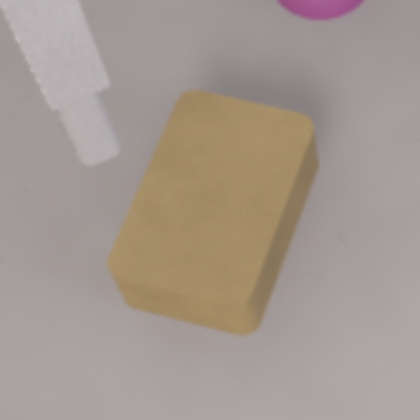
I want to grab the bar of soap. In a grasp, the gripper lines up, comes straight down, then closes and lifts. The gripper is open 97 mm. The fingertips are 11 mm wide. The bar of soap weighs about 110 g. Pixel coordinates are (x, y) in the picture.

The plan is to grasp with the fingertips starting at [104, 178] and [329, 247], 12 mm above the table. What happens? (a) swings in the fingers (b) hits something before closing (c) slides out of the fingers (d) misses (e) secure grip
e
